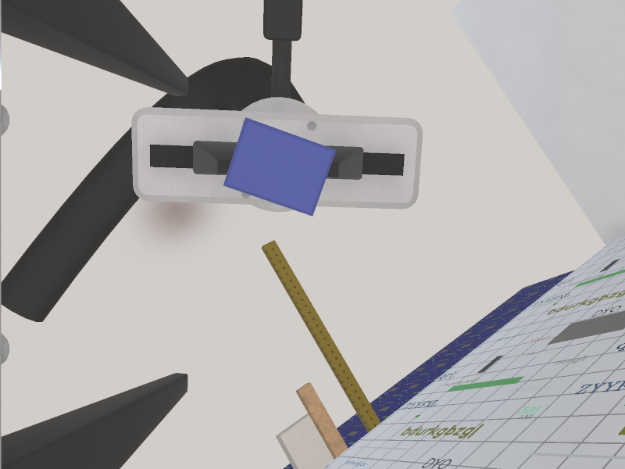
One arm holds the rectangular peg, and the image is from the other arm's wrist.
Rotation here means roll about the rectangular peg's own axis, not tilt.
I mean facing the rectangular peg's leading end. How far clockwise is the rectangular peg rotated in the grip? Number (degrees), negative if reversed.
17
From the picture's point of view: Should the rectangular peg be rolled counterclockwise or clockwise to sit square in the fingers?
Counterclockwise
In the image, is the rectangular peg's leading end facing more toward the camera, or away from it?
Toward
